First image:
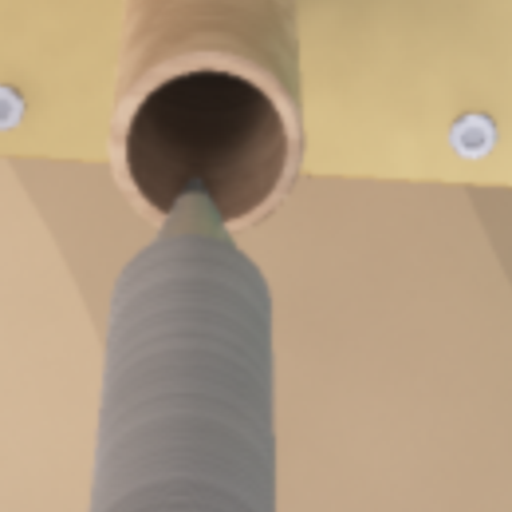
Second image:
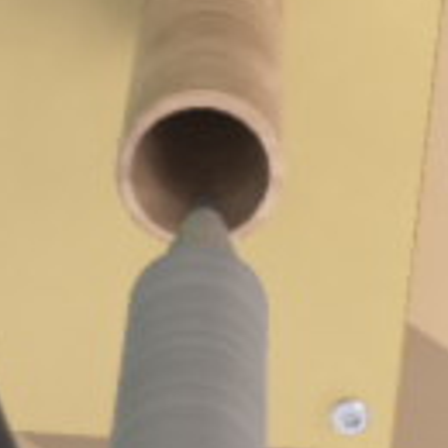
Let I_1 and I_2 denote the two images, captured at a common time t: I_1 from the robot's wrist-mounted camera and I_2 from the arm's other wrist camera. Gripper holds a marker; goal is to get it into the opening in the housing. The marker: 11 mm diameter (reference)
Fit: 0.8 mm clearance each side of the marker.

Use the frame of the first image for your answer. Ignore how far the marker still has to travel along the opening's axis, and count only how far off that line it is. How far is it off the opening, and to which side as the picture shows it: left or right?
0.7 mm to the left
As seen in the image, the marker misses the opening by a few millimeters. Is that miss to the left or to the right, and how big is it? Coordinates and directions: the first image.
To the left, 0.7 mm
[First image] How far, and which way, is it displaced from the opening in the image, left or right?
0.7 mm left
